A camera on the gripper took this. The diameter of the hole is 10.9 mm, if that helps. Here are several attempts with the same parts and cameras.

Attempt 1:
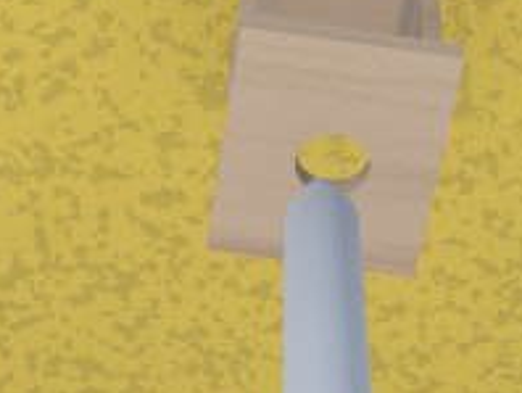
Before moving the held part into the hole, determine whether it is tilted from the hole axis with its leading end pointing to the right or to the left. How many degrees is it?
Left, 2°
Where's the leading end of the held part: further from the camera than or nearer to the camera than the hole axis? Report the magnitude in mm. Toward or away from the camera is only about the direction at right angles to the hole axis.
Further, 2.1 mm
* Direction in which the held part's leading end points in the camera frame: [0.00, -0.33, 0.94]

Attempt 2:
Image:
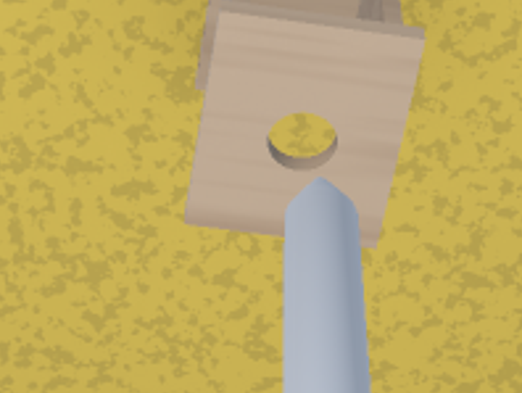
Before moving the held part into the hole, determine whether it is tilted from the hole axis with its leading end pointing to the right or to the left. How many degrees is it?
0°
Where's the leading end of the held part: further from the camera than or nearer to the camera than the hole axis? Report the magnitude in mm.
Nearer, 5.8 mm
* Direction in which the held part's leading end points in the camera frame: [0.00, -0.33, 0.94]

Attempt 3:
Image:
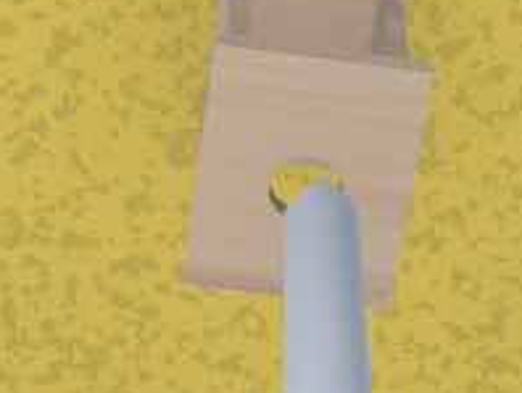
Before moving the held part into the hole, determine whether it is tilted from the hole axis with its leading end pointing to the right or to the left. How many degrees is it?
0°
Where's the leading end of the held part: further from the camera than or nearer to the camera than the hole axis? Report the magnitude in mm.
Nearer, 2.6 mm
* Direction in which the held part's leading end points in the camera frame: [0.00, -0.33, 0.94]

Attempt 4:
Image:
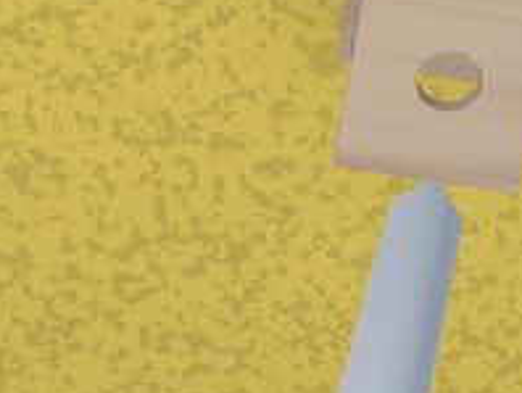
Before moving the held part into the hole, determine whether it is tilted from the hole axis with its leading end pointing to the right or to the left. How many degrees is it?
Right, 9°
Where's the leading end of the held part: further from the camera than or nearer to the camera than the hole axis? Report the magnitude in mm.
Nearer, 0.5 mm
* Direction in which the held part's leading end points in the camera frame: [0.20, -0.33, 0.92]
